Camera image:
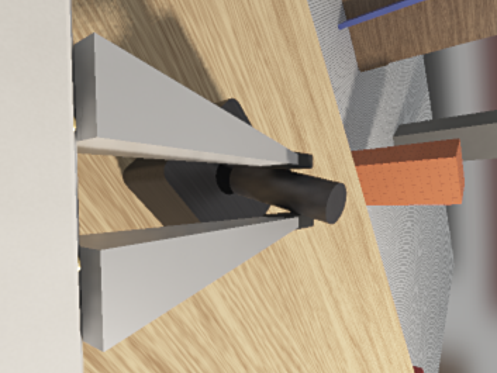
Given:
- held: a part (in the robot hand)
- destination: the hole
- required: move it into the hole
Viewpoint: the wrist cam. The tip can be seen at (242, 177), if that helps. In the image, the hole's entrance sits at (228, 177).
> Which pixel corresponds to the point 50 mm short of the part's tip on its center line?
(308, 195)
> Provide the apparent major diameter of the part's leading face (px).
36 px
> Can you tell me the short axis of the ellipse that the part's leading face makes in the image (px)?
24 px
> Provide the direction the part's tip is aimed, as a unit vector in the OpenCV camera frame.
[-0.81, -0.24, 0.54]
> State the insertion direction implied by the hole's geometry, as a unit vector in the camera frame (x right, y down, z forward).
[-0.82, 0.03, 0.57]
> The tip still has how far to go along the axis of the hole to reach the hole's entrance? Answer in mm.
15 mm
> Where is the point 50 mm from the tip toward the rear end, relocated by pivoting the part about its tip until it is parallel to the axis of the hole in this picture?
(310, 171)
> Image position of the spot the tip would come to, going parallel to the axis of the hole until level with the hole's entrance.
(226, 178)
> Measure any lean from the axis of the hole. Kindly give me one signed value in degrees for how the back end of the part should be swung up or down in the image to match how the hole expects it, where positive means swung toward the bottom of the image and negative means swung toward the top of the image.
-16°
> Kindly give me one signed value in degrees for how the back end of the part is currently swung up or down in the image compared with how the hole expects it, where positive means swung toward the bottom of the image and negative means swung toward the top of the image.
+16°
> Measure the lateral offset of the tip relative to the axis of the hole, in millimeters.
3 mm
